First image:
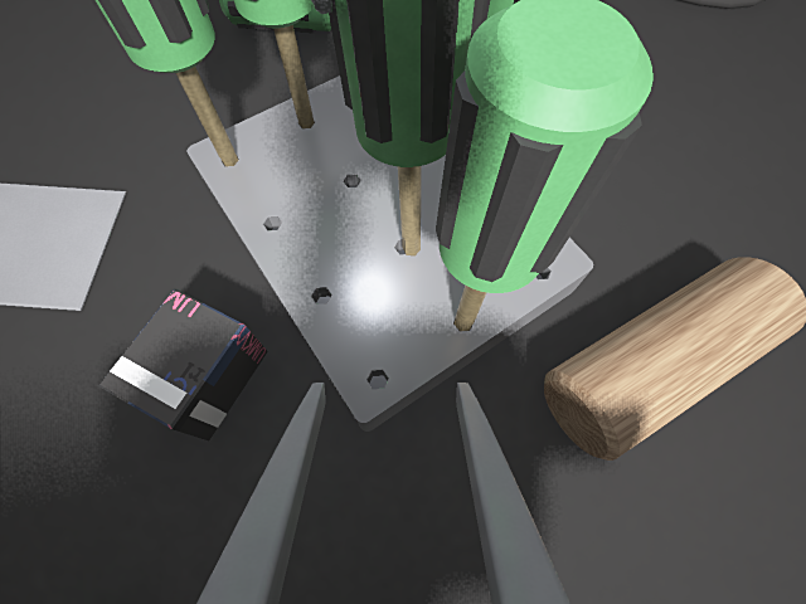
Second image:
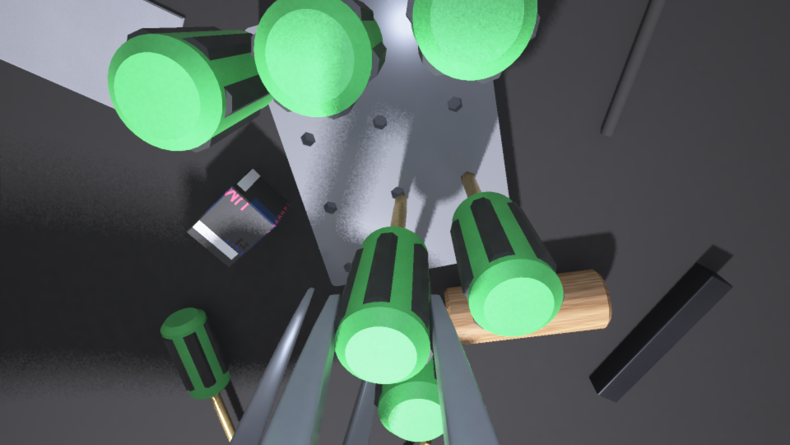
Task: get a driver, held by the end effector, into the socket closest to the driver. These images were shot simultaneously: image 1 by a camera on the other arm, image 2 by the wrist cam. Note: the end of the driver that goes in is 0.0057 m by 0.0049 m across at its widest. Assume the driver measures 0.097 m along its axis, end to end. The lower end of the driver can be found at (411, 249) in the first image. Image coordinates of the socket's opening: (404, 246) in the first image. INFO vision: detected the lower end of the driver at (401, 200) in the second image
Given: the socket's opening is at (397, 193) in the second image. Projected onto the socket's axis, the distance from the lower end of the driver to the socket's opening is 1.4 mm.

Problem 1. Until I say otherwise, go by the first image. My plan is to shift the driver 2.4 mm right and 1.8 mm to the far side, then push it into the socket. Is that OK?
No. That move goes the wrong way. Swing the driver's tail end 2° right, pivoting on its leading end. Roll it 13° counterclockwise, as seen from its tail end. Shift the driver 2.4 mm left and 1.8 mm to the far side. Then slide it straight in.
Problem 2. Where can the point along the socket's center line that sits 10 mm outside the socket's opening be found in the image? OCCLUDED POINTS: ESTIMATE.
(404, 229)
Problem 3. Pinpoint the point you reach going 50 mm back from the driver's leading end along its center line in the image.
(408, 130)
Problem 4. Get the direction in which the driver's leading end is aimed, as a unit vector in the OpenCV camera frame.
[0.03, 0.39, 0.92]
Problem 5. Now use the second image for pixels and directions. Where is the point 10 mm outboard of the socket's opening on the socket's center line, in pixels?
(397, 202)
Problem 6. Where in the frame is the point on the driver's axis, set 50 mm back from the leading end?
(394, 255)
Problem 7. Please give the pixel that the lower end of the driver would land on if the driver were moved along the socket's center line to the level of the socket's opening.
(401, 199)
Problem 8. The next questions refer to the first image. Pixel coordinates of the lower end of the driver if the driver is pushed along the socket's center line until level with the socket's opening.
(411, 251)
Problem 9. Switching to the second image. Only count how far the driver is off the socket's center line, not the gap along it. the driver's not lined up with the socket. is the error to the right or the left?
to the right
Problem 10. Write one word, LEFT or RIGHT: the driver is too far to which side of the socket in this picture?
RIGHT
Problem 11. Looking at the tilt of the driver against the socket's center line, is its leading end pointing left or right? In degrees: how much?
right, 2°
